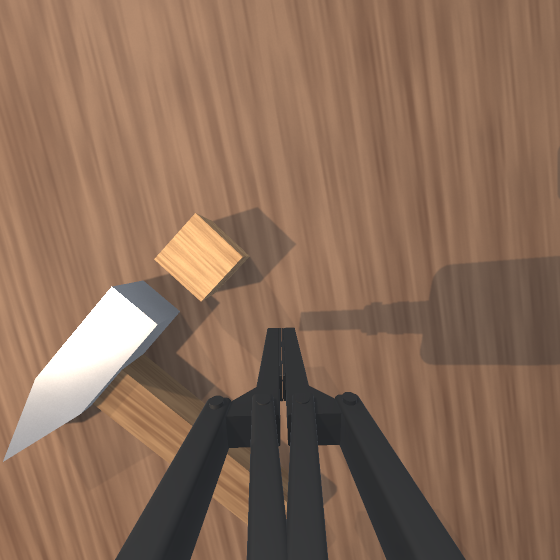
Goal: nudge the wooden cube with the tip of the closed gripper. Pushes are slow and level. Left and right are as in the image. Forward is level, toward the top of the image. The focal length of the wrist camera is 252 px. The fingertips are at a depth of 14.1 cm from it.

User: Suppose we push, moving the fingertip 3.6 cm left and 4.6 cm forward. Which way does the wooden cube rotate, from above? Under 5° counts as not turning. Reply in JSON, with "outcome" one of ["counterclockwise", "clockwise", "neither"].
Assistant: {"outcome": "counterclockwise"}
